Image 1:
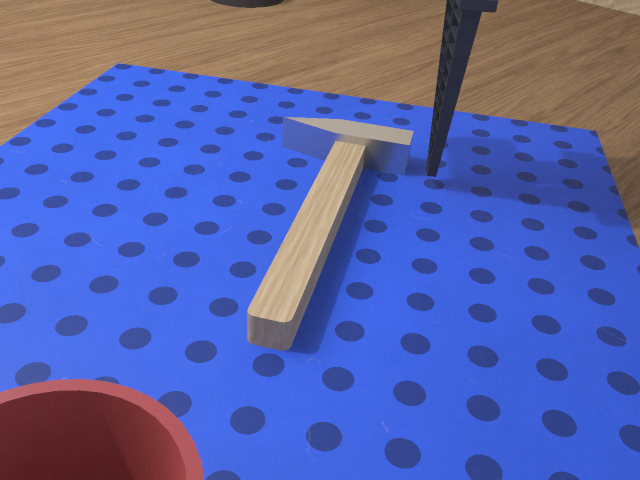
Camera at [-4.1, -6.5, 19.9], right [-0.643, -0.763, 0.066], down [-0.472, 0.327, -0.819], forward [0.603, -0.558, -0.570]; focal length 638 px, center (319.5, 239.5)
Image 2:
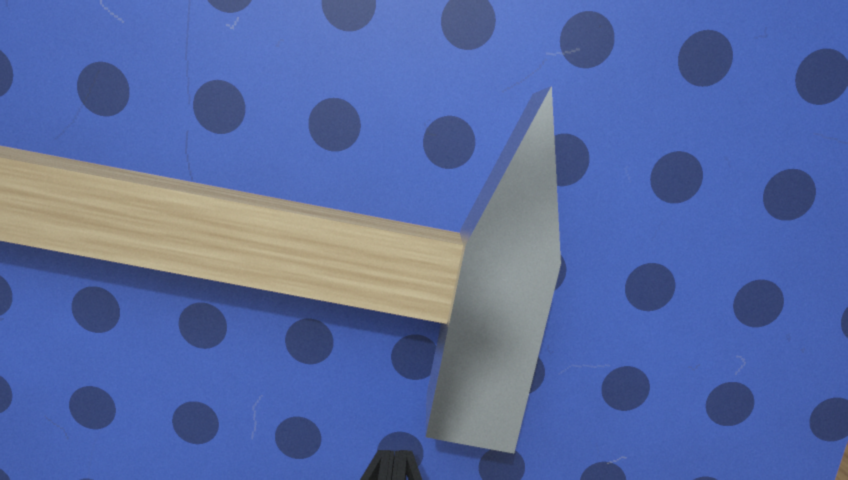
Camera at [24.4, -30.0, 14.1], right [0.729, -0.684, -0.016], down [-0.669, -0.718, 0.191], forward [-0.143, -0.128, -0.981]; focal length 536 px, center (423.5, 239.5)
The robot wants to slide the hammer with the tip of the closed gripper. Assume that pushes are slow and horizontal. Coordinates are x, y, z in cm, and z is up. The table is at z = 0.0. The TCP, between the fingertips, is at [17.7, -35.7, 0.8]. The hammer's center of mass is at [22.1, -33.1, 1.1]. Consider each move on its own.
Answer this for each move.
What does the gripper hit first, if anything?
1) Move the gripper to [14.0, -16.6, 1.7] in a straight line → The hammer
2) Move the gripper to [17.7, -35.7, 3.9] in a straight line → Nothing
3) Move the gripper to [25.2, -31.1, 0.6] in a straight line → The hammer
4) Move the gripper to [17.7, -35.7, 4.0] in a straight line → Nothing
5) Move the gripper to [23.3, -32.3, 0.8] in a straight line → The hammer
